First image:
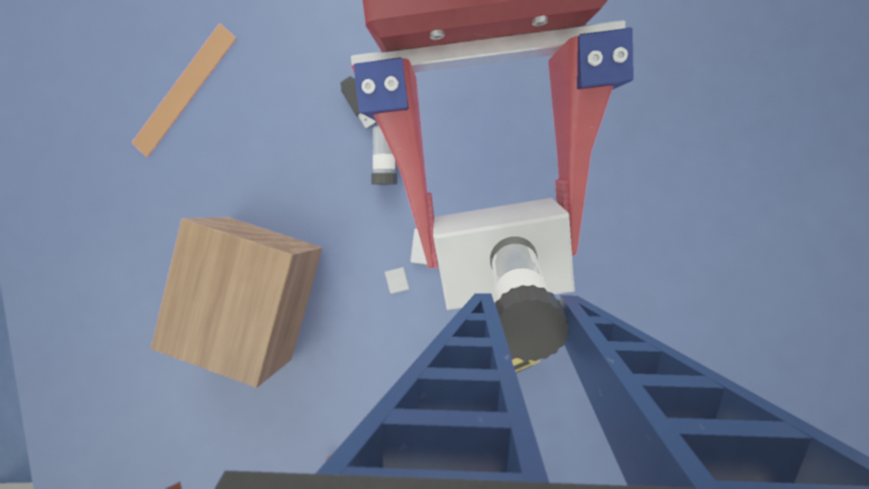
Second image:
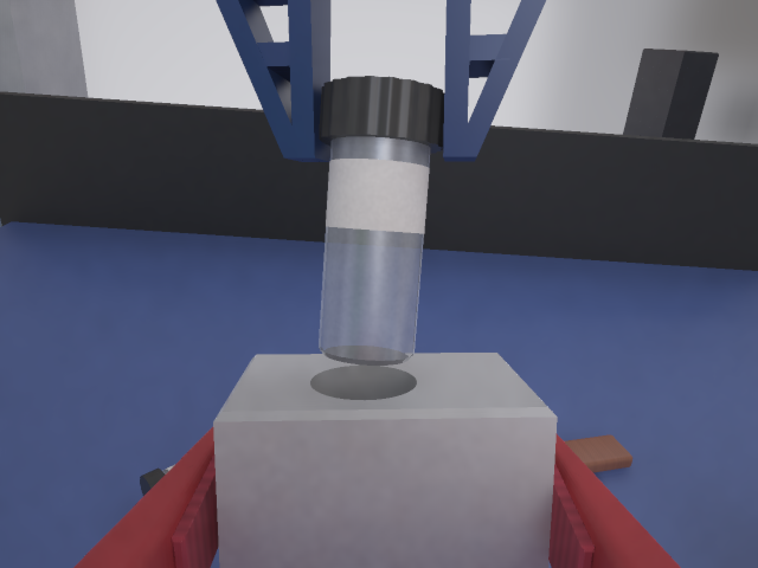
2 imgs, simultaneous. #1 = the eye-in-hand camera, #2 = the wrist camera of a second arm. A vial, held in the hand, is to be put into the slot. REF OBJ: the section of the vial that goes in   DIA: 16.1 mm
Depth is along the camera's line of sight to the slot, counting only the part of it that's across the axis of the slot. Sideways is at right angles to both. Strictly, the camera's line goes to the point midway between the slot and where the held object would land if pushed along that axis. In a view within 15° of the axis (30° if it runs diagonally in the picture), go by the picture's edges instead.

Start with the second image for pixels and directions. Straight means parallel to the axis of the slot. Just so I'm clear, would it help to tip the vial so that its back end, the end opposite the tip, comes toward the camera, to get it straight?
Yes

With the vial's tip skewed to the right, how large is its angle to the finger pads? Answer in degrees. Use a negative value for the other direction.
-3

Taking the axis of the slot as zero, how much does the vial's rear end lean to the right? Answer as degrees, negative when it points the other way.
4

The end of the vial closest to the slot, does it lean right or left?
It leans left.
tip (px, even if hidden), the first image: [514, 262]
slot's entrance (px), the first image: [513, 258]
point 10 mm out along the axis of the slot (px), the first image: [518, 269]
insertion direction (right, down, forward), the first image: [0.03, -0.32, 0.95]
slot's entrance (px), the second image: [363, 381]
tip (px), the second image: [366, 354]
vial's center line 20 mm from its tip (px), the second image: [374, 235]
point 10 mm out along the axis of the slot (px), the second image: [363, 323]
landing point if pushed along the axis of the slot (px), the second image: [366, 381]
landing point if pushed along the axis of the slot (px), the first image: [512, 258]
